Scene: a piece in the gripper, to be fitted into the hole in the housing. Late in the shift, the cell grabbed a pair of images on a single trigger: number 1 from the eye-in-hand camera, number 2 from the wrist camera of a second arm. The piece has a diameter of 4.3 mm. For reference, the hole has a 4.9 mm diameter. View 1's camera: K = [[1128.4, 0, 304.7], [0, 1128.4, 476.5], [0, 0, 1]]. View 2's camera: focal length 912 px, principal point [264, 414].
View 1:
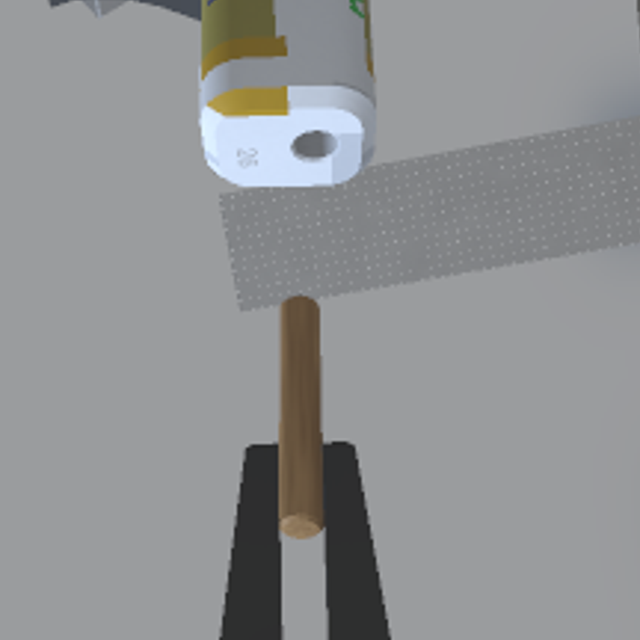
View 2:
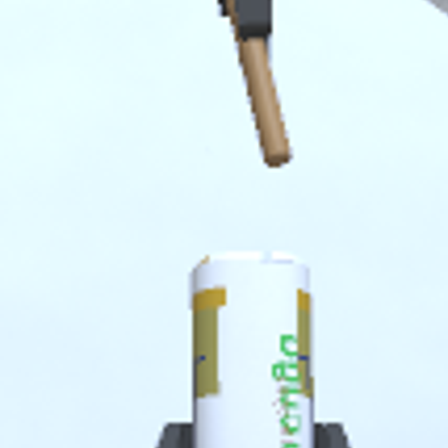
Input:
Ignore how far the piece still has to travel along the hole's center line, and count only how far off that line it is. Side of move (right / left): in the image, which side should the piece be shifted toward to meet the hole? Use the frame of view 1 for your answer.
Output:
Right

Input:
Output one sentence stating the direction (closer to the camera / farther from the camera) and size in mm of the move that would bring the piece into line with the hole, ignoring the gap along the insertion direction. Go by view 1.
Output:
Move it 4.7 mm closer to the camera.

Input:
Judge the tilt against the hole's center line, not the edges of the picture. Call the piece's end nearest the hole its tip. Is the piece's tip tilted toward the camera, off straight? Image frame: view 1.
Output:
No.

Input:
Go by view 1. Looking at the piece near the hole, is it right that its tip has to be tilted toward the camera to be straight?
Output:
Yes
